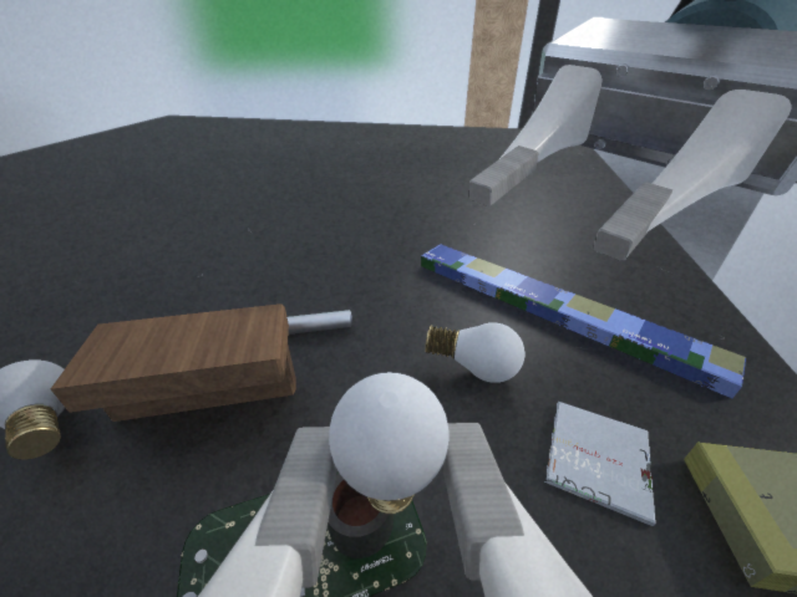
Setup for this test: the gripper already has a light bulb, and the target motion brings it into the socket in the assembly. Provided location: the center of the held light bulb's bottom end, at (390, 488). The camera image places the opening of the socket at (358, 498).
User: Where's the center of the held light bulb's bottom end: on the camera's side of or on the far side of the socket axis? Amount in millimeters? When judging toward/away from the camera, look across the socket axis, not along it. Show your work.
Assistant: Leading end at (390, 488), socket at (358, 498)
Gap along the axis ≈ 9.1 mm
Pushed straight in, it lands at (390, 503)
Its miss has a component of 9.8 px towards the camera
Scale that way ≈ 3.44 px/mm
Offset = 9.8 / 3.44 = 2.8 mm
Final answer: camera's side, 2.8 mm
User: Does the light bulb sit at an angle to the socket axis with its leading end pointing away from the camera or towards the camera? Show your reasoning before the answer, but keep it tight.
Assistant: If it were straight, the light bulb would be seen about 27° from end-on
It's seen about 22° from end-on
Its tail end leans 27 - 22 = 5° towards the camera, so its leading end points away from the camera
Final answer: away
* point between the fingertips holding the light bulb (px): (389, 439)
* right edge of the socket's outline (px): (383, 494)
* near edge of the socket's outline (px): (359, 525)
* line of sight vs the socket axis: 26°
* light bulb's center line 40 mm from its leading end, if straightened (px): (387, 394)
